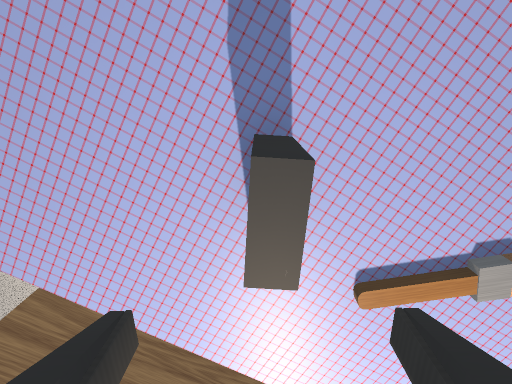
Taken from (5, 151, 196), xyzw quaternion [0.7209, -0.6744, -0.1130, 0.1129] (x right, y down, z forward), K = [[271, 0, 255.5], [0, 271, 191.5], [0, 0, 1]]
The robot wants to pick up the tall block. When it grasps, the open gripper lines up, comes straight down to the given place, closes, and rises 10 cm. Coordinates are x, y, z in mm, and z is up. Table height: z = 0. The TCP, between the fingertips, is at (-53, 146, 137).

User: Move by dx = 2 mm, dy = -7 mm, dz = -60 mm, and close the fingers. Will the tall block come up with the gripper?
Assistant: Yes

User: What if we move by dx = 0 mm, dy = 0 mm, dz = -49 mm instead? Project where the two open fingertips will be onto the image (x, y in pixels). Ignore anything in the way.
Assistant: (183, 240) and (340, 238)

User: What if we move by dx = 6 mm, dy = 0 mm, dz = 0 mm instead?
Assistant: (134, 310) and (396, 307)

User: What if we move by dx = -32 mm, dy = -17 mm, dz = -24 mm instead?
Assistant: (209, 346) and (387, 344)

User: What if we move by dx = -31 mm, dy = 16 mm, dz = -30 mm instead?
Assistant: (135, 326) and (303, 324)

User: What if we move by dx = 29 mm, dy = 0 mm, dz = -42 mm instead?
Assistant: (176, 182) and (358, 179)

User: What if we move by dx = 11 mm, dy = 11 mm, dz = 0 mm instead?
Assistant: (92, 290) and (360, 287)

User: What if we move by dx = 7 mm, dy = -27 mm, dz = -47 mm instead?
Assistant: (243, 233) and (406, 230)
